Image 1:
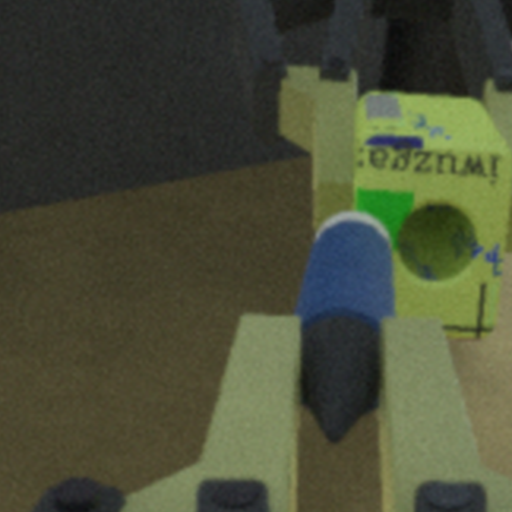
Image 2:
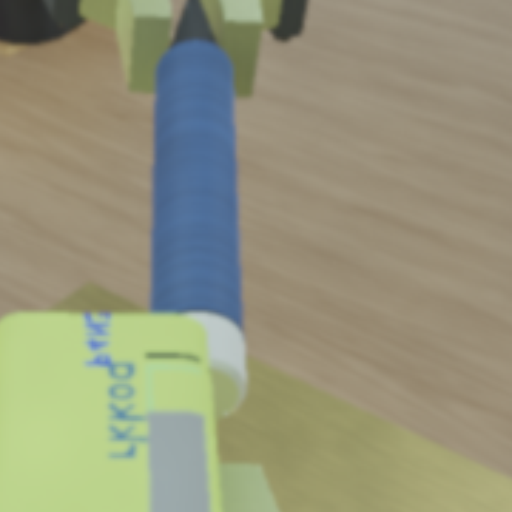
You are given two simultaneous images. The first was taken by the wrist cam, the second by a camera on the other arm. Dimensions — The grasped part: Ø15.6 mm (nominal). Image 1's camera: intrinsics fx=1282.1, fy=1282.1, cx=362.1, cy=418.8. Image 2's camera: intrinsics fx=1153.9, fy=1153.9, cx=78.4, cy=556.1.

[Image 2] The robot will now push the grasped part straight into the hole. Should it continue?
No. Tilt the grasped part's rear end 2 degrees left and 5 degrees away from the camera, pivoting on its leading end. Move the grasped part 16.9 mm left and 2.1 mm toward the camera. Then push it straight in.
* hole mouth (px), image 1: (437, 244)
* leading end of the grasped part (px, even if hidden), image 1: (352, 250)
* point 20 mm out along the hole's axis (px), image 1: (444, 272)
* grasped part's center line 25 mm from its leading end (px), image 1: (349, 275)
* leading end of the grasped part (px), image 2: (196, 395)
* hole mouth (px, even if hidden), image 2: (89, 411)
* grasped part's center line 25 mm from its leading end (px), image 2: (195, 285)
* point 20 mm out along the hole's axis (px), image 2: (90, 326)
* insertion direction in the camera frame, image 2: [-0.02, 0.78, -0.62]
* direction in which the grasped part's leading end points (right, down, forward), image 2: [-0.05, 0.83, -0.55]
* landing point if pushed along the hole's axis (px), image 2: (198, 417)
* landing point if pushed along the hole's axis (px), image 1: (352, 243)
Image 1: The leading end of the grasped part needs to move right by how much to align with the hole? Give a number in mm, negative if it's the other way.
16.8
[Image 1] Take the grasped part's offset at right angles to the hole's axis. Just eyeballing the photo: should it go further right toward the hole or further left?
It should go further right.
